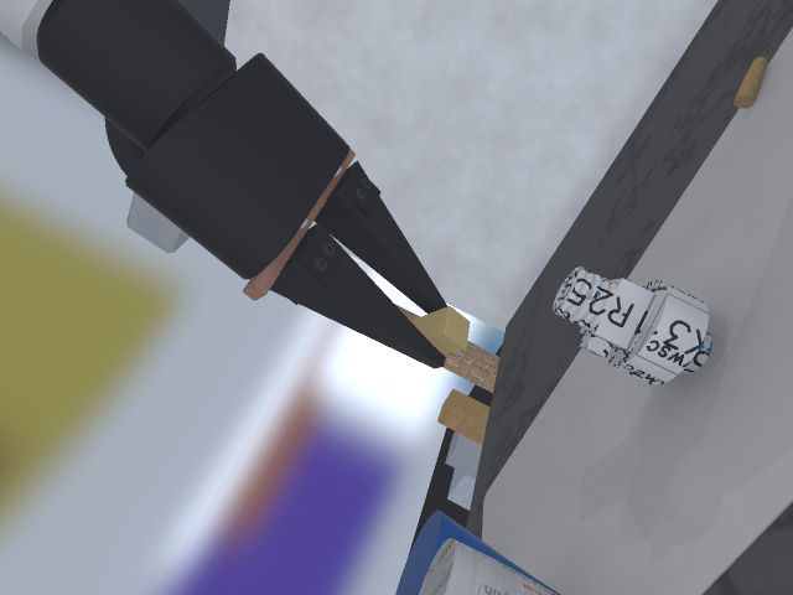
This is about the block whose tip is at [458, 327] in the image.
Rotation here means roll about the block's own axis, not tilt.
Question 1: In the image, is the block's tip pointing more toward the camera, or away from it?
toward

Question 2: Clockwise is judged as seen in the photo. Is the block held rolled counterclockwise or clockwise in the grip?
counterclockwise

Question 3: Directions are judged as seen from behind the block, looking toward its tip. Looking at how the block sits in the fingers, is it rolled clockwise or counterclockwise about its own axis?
clockwise
